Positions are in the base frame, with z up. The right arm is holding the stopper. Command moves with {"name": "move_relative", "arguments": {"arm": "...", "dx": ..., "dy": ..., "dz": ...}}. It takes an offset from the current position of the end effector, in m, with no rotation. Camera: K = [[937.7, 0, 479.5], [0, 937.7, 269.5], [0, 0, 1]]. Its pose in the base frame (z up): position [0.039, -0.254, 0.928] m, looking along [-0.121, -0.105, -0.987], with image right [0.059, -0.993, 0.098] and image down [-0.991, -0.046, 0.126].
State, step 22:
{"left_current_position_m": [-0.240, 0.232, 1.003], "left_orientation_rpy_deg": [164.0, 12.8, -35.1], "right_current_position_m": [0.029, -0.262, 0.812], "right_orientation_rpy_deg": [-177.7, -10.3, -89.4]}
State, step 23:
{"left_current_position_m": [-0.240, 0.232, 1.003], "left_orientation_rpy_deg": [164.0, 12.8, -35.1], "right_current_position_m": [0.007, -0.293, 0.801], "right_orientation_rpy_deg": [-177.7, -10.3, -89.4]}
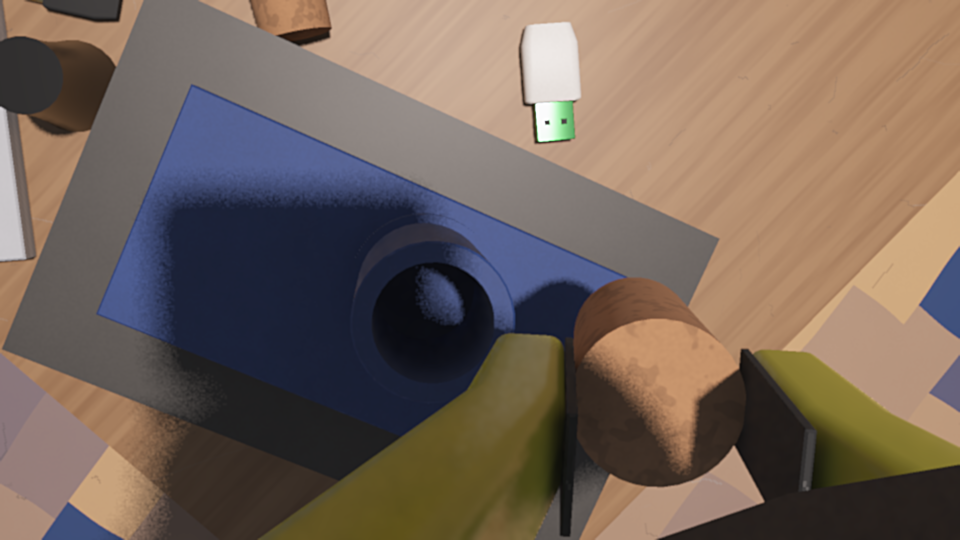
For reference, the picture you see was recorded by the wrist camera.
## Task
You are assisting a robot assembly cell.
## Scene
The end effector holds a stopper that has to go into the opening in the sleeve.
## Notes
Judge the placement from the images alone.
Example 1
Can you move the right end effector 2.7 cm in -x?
{"name": "move_relative", "arguments": {"arm": "right", "dx": -0.027, "dy": 0.000, "dz": 0.000}}
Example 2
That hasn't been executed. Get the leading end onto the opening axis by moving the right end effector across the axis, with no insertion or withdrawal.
{"name": "move_relative", "arguments": {"arm": "right", "dx": -0.001, "dy": 0.035, "dz": 0.000}}
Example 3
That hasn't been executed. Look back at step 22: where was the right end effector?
[0.029, -0.262, 0.812]
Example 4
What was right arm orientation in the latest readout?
[-177.7, -10.3, -89.4]
